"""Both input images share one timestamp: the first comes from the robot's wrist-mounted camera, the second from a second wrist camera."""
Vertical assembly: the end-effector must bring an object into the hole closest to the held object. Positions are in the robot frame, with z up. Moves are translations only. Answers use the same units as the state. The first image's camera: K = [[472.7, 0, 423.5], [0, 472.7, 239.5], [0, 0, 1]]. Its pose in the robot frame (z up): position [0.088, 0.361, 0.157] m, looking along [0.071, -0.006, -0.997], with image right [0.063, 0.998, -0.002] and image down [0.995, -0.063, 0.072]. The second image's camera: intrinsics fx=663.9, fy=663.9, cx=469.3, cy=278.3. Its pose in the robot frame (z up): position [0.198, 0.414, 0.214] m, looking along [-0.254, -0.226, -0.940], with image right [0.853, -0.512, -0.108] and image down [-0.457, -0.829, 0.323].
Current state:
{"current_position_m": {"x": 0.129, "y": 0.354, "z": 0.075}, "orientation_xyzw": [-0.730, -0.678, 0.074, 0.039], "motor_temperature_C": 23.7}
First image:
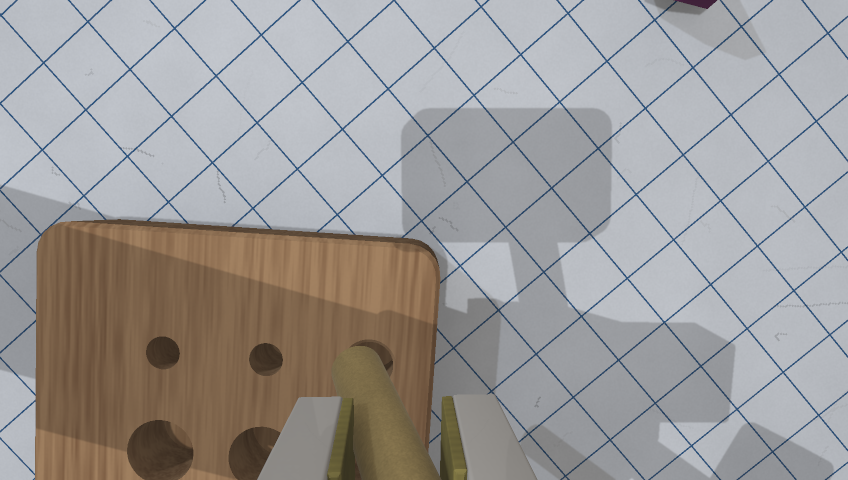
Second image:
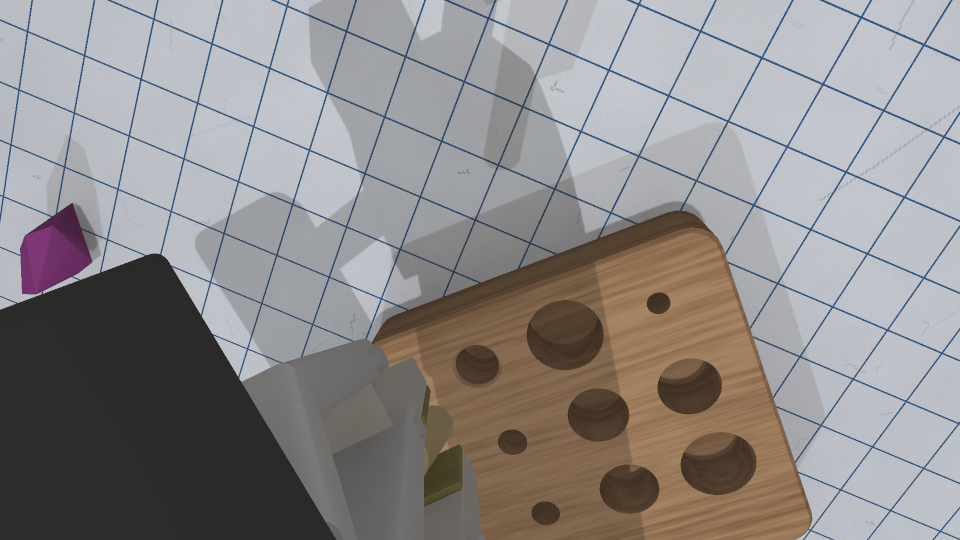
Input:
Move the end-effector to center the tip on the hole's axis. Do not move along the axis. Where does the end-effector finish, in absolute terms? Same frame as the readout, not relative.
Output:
{"x": 0.139, "y": 0.353, "z": 0.075}
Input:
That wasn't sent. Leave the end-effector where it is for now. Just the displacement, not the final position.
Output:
{"x": 0.000, "y": 0.000, "z": 0.000}
